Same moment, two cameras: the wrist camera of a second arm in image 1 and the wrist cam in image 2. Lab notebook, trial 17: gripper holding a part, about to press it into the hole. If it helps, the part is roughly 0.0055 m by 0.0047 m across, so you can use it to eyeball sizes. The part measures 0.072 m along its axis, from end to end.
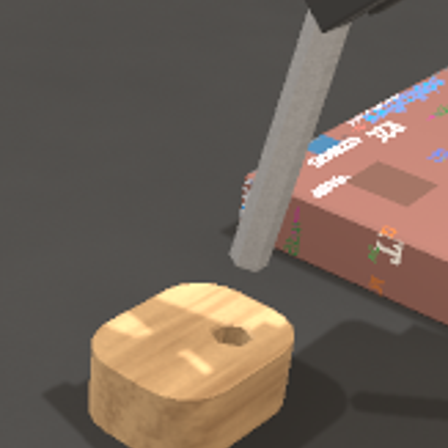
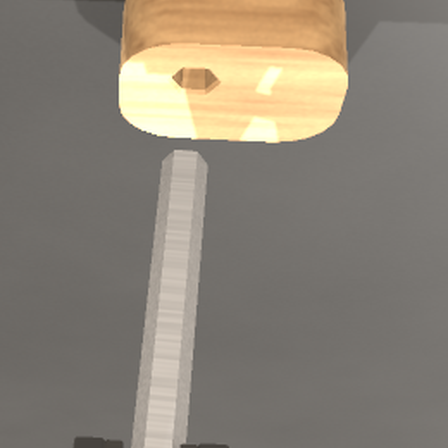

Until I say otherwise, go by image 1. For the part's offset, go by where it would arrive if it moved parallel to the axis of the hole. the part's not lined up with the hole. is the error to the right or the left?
to the right

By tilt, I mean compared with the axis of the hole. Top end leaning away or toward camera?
toward

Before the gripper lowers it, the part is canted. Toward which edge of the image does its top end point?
Right

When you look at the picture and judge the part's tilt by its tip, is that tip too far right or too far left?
The tip is too far left.

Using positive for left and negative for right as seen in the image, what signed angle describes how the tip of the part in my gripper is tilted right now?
9.6°
